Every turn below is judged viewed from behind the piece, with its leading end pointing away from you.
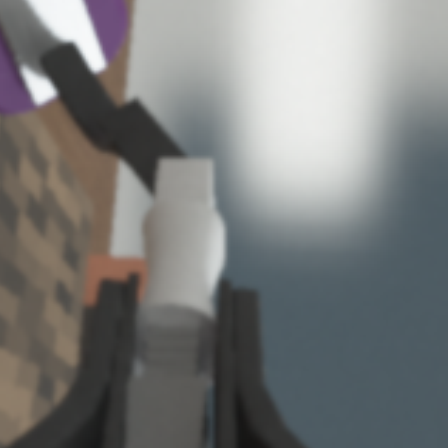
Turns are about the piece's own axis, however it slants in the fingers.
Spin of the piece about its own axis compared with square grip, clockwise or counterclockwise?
counterclockwise
